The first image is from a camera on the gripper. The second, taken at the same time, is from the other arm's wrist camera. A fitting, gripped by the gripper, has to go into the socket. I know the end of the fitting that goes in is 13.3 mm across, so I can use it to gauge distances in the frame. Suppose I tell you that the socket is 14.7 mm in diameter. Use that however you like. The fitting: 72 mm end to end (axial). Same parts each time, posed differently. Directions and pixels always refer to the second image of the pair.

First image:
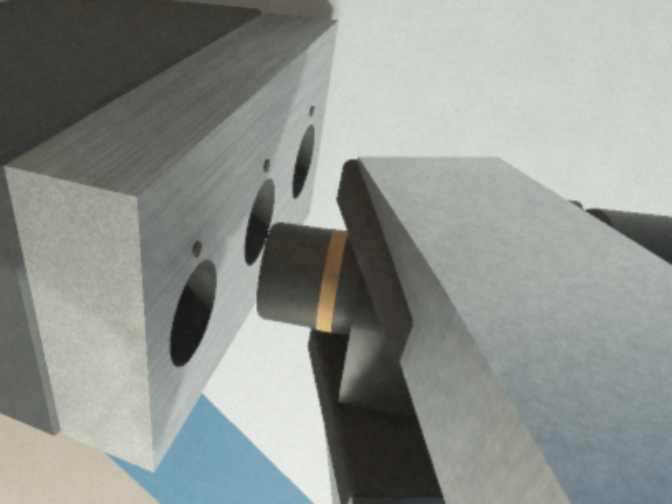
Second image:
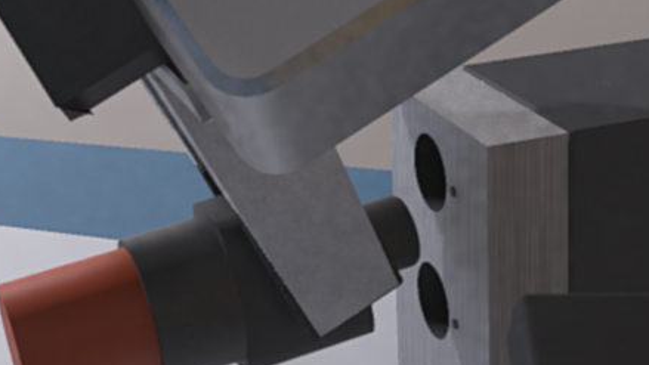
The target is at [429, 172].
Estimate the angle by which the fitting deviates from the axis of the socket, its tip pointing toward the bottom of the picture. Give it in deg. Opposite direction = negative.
-7
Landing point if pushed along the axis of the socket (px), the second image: [438, 223]
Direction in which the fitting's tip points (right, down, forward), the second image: [0.93, -0.24, 0.29]

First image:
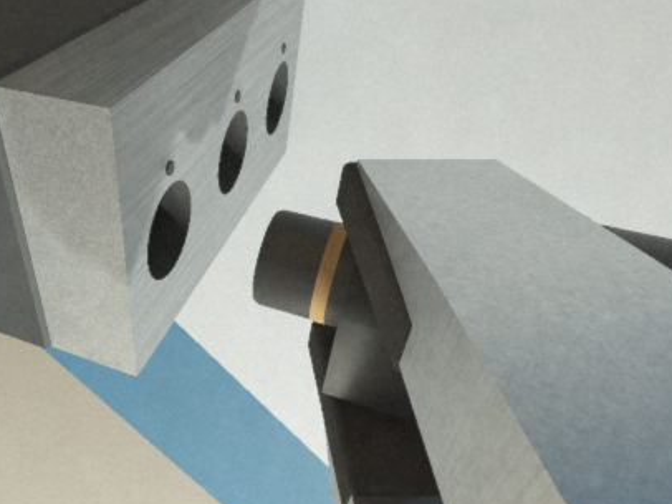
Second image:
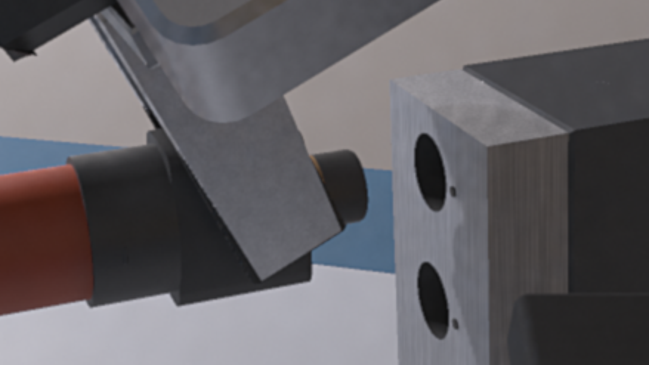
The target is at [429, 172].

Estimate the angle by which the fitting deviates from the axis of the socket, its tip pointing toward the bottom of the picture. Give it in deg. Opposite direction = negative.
0

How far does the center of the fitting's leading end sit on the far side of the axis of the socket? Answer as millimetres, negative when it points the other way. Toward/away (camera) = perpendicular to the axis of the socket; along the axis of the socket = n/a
0.0
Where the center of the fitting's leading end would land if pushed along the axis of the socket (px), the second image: [429, 172]
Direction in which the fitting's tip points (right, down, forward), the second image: [0.95, -0.12, 0.28]

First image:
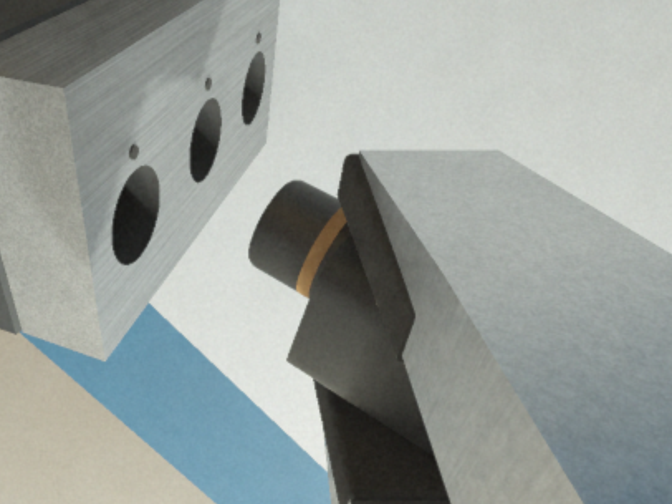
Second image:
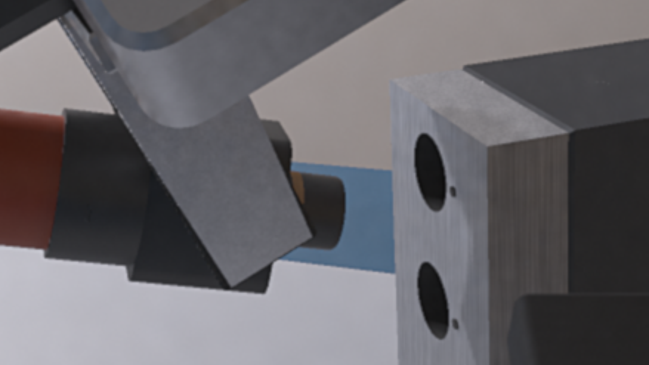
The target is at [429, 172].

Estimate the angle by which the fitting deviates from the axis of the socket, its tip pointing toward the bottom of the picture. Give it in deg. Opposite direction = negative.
15
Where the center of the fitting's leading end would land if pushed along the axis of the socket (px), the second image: [434, 196]
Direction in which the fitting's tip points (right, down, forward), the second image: [0.97, 0.13, 0.20]

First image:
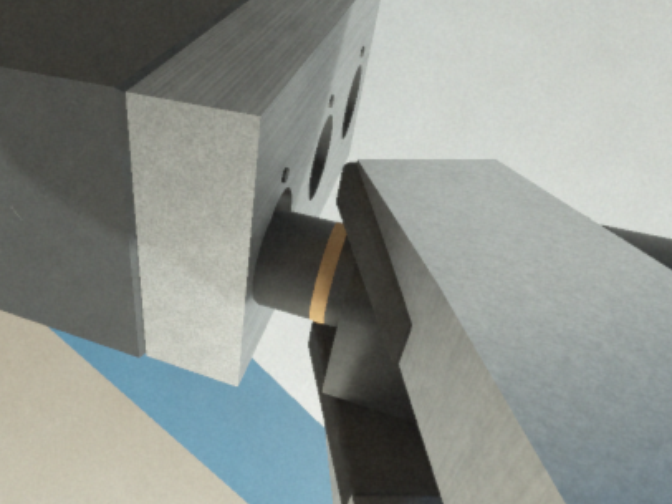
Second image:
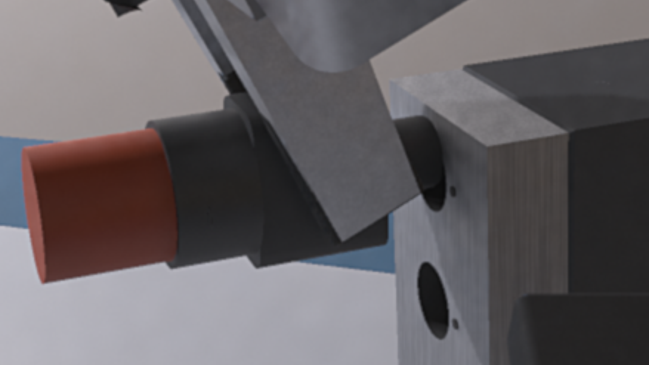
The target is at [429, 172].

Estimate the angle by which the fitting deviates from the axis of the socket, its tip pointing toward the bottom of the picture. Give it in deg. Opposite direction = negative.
0

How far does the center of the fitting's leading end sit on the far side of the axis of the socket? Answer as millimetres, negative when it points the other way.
-1.6
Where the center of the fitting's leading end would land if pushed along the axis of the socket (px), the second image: [429, 150]
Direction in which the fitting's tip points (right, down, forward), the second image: [0.95, -0.12, 0.28]
